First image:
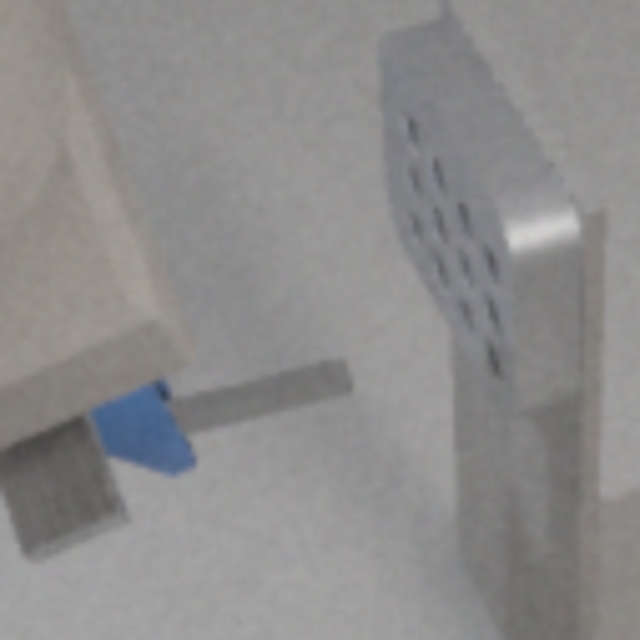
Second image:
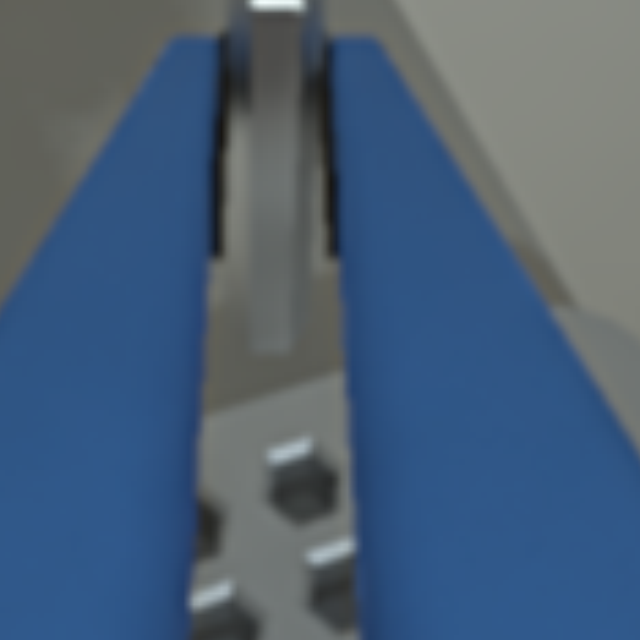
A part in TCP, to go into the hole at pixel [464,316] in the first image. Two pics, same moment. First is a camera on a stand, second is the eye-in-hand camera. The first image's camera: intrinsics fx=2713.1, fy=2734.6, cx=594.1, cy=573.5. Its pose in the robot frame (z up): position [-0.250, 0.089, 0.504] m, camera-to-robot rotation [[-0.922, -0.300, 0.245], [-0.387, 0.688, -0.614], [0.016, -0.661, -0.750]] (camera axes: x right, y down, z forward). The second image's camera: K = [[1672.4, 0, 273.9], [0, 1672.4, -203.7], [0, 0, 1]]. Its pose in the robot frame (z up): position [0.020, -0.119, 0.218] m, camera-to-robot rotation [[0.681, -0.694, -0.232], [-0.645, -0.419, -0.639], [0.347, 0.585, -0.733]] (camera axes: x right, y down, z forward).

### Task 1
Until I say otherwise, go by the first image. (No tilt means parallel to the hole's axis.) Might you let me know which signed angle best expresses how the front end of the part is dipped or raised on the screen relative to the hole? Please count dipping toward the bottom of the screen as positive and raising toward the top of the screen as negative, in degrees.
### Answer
+2°
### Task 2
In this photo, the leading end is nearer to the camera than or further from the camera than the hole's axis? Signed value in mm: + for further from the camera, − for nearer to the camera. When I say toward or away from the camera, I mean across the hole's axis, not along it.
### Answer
0.8
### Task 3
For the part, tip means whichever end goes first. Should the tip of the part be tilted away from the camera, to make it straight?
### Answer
No
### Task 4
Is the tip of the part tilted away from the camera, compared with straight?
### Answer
Yes
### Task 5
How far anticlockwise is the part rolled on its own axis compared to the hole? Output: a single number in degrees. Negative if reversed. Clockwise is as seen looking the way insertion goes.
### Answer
-20
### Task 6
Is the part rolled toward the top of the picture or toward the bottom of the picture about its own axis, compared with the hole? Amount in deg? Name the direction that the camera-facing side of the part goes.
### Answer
20° down
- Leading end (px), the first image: (346, 375)
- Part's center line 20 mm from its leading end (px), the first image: (251, 399)
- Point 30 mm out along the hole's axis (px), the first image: (324, 356)
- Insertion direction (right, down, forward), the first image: [0.92, -0.29, 0.28]
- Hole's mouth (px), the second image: (303, 482)
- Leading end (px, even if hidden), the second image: (268, 322)
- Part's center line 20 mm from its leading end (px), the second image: (271, 210)
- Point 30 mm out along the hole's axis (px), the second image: (307, 327)
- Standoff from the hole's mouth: 26.7 mm
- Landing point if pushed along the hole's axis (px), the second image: (268, 459)
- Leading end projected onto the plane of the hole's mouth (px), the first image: (470, 339)
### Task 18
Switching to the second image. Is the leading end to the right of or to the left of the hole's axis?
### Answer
Left
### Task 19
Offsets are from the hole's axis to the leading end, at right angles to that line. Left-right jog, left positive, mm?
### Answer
-4.1 mm
